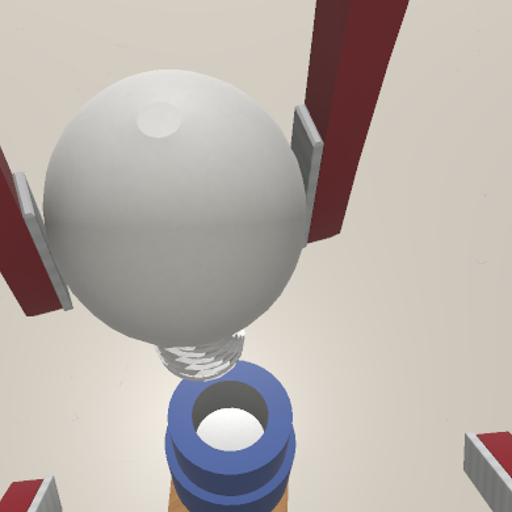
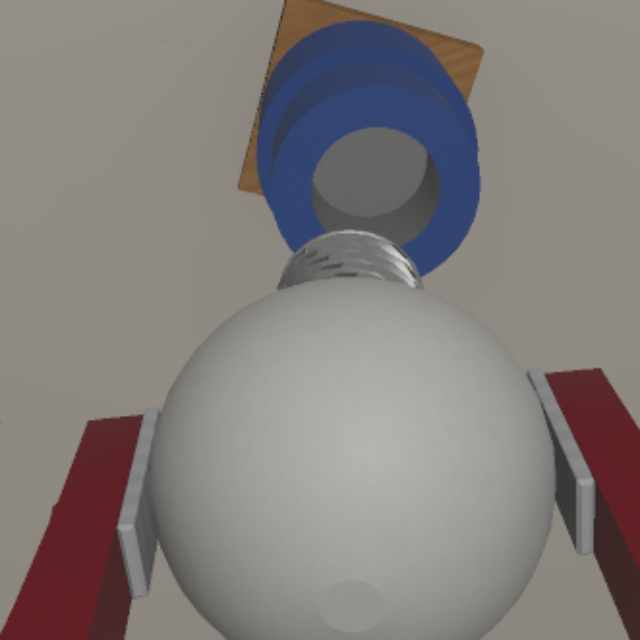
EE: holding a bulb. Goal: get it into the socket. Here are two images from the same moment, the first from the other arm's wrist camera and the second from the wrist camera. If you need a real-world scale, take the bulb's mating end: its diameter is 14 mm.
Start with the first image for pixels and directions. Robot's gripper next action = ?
Swing the bulb's rear end 2° to the right and 3° further from the camera, pivoting on its leading end. Move the bulb 5 mm to the right and 1 mm further from the camera. Then guide it straight in.
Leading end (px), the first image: [200, 342]
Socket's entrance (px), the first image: [230, 415]
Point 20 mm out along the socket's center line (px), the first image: [229, 369]
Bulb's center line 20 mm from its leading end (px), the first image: [187, 271]
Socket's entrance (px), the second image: [375, 191]
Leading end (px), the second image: [349, 294]
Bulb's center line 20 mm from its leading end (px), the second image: [350, 399]
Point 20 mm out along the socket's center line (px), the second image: [389, 246]
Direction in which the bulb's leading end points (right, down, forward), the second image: [0.03, -0.47, 0.88]
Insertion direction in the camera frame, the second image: [-0.02, -0.42, 0.91]
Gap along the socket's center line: 32 mm
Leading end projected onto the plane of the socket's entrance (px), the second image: [335, 195]
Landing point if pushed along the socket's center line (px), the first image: [207, 421]
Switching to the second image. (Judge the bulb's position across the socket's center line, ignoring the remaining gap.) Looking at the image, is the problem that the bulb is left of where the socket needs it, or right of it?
It's left of it.
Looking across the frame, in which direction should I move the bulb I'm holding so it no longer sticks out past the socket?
To the right.
